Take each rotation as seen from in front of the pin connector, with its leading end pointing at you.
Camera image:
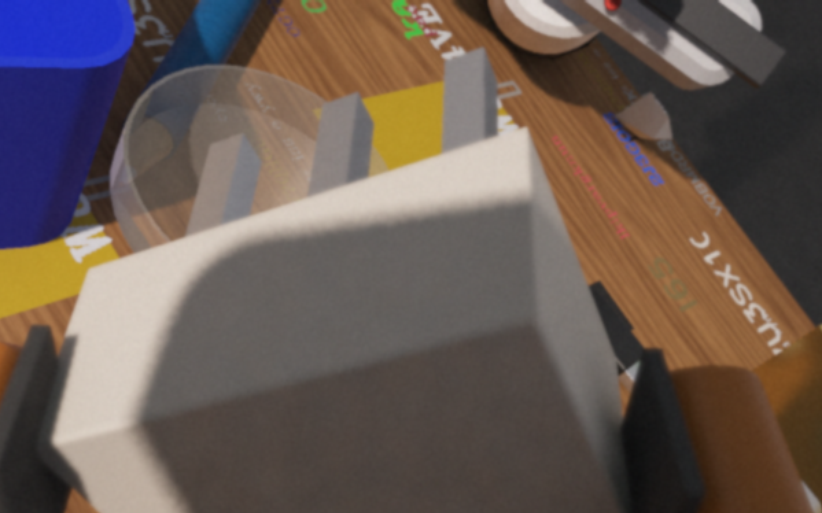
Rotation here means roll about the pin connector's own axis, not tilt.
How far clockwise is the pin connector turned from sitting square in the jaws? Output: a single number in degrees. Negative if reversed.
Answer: 27
